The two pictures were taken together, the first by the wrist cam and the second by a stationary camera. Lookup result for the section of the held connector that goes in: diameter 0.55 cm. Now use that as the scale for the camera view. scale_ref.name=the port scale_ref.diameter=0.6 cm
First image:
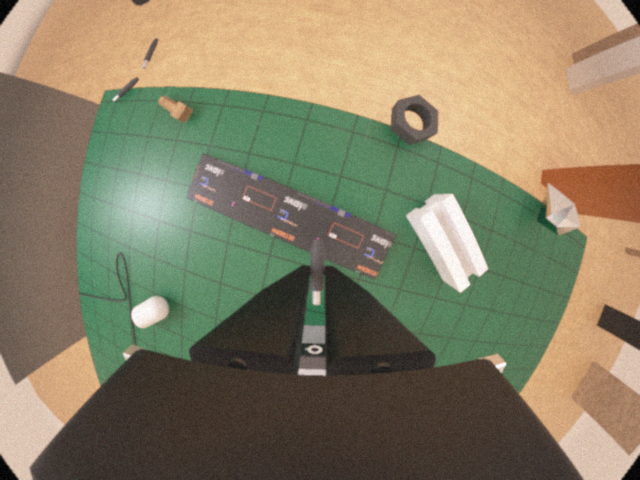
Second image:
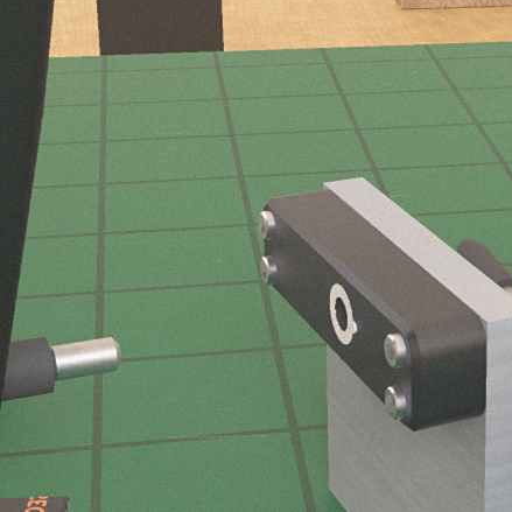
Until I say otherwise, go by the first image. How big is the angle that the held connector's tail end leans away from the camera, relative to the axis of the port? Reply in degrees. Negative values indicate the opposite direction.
-1
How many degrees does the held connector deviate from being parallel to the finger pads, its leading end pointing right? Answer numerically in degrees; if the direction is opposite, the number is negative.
0
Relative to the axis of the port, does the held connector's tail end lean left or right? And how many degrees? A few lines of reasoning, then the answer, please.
Leading end at x=316, y=303
30 mm back along its center line: x=317, y=261
If it were straight, that would be at x=317, y=260
The difference has a component of 0.4 px right
At about 1.57 px/mm, that's 0.4 / 1.57 = 0.3 mm
Its tail end leans asin(0.3 / 30) = 1° that way, so its leading end points left
Answer: right, 1°
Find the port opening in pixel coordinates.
x=314, y=349
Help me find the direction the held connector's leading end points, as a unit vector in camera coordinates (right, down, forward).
[-0.02, 0.98, 0.18]
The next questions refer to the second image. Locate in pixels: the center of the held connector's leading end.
x=118, y=353
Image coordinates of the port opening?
x=341, y=314
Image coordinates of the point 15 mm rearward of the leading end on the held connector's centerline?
x=21, y=368
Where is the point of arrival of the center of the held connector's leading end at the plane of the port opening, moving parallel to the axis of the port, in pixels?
x=339, y=311
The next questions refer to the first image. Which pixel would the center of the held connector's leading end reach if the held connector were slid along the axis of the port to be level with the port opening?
x=316, y=349
